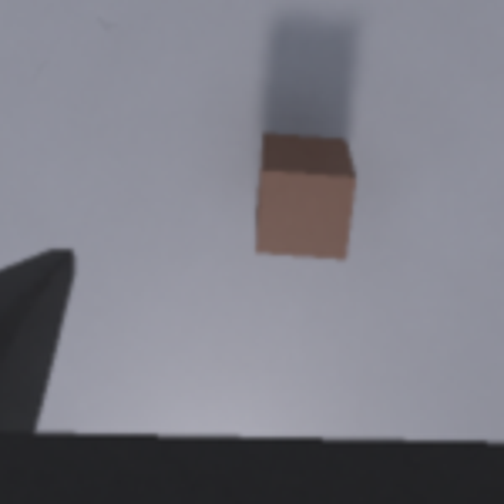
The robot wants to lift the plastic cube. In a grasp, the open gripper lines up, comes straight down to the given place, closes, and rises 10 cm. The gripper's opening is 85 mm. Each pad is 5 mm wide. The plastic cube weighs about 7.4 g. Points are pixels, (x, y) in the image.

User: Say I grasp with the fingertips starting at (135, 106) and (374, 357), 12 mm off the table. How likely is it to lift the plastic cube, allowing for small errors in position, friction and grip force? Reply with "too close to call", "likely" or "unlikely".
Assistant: unlikely
